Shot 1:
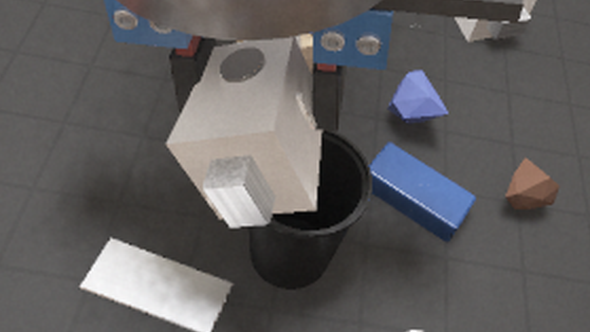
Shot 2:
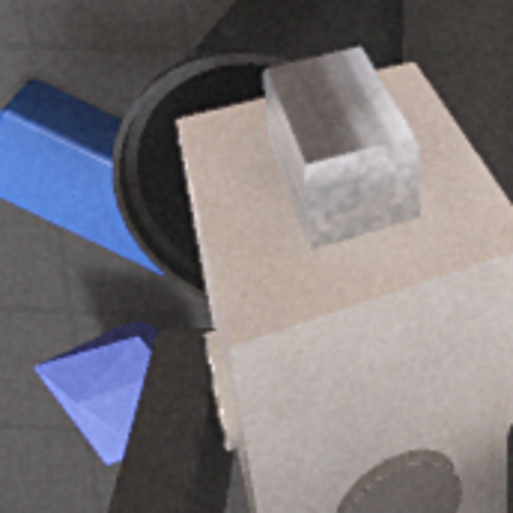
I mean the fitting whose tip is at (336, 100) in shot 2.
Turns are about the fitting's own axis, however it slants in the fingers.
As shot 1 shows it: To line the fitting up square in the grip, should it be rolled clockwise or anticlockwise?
clockwise
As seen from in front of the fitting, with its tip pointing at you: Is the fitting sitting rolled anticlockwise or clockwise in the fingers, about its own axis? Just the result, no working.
anticlockwise
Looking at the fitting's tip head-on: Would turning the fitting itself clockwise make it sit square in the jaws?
yes
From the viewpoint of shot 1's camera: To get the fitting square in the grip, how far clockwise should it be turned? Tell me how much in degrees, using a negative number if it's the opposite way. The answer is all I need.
19
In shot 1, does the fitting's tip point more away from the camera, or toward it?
toward
